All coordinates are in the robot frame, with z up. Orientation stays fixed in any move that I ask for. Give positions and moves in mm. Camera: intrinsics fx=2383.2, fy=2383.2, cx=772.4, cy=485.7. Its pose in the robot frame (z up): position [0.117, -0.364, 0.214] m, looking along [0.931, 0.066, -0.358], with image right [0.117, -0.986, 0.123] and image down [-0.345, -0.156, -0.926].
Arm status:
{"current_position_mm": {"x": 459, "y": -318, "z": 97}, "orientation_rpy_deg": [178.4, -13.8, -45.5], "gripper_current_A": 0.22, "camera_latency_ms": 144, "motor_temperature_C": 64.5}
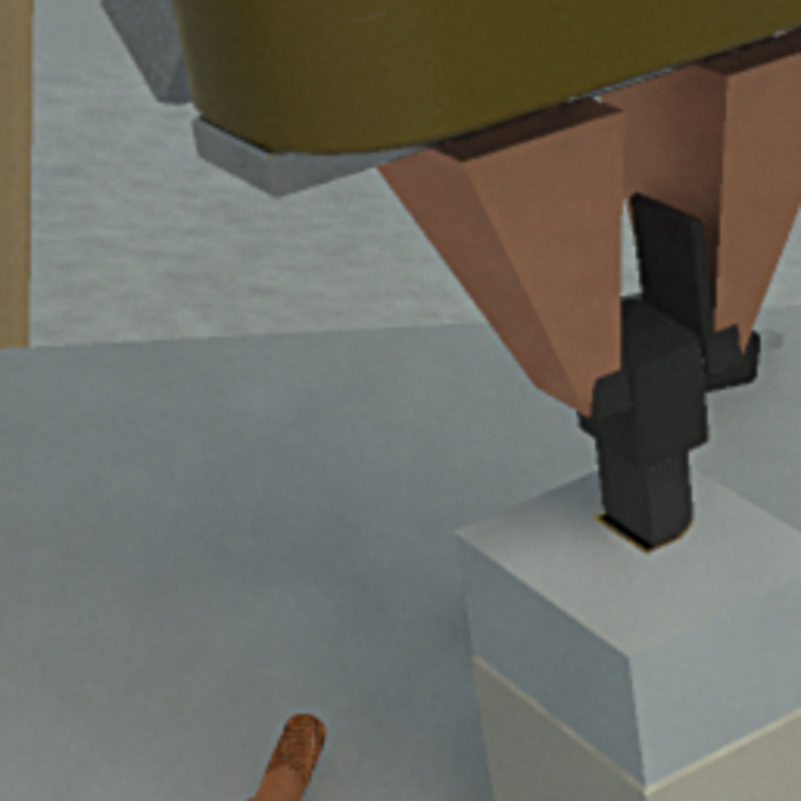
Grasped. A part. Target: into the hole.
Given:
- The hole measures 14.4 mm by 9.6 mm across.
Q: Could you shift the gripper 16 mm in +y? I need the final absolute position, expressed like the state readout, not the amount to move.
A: {"x": 459, "y": -302, "z": 97}
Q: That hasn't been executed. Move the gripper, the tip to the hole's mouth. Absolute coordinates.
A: {"x": 459, "y": -317, "z": 96}
